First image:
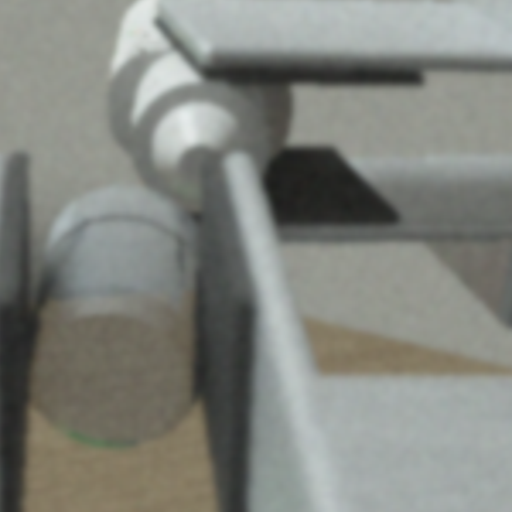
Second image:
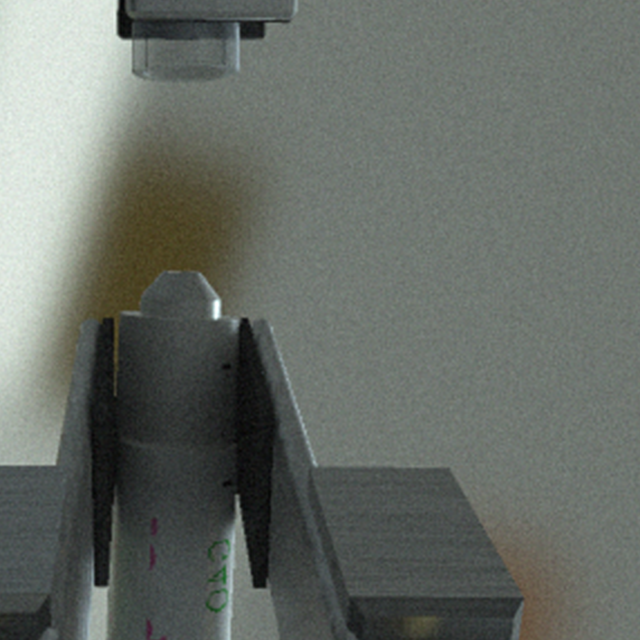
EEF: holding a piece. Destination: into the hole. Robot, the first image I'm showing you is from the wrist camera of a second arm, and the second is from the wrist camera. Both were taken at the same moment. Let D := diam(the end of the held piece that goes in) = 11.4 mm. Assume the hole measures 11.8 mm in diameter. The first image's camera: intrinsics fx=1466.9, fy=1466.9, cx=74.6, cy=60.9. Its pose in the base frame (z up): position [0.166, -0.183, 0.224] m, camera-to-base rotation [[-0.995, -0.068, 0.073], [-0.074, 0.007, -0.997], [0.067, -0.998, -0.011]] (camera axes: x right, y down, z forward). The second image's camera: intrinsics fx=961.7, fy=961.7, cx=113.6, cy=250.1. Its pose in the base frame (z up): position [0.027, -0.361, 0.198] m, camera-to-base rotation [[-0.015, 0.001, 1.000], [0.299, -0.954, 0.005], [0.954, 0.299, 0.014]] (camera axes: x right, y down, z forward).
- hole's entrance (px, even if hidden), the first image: (126, 256)
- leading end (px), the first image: (199, 163)
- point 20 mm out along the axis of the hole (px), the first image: (136, 180)
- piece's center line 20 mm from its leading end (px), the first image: (199, 114)
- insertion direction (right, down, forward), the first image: [-0.09, 0.31, -0.95]
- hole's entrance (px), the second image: (185, 73)
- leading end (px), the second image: (181, 271)
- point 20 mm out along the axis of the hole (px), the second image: (185, 207)
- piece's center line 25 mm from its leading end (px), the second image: (173, 447)
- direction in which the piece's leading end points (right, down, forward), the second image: [0.05, -1.00, 0.00]
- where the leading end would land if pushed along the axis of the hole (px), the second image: (181, 64)
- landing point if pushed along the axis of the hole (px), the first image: (196, 273)
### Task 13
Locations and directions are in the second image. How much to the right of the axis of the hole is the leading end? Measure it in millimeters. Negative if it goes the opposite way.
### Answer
-0.6
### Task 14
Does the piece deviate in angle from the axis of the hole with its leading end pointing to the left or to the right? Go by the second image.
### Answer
right
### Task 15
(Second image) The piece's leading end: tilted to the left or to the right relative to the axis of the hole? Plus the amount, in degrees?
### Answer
3 degrees right
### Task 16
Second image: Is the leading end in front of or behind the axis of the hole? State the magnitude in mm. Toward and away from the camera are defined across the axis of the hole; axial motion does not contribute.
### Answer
7.2 mm in front
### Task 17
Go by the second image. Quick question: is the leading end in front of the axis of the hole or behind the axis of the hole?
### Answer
in front
